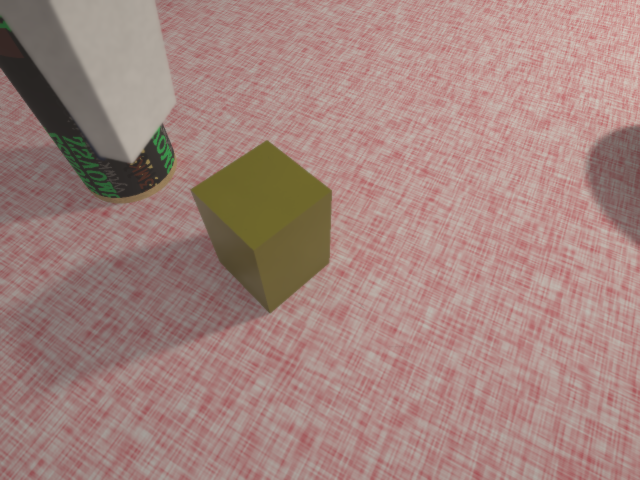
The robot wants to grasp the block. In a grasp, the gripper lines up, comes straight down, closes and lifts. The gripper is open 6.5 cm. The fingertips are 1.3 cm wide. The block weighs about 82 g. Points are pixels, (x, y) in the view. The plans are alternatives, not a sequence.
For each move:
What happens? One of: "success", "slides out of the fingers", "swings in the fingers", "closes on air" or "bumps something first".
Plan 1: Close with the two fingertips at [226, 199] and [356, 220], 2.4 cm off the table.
slides out of the fingers
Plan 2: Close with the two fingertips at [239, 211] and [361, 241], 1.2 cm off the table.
slides out of the fingers
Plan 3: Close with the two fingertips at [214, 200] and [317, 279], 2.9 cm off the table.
success
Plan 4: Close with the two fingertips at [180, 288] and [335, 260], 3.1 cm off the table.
slides out of the fingers
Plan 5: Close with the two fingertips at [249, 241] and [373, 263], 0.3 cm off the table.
bumps something first
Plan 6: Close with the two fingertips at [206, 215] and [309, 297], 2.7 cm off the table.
success
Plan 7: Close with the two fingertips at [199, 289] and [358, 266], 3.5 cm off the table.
slides out of the fingers
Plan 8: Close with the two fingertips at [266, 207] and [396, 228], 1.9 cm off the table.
bumps something first
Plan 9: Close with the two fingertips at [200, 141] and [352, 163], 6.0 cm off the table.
closes on air
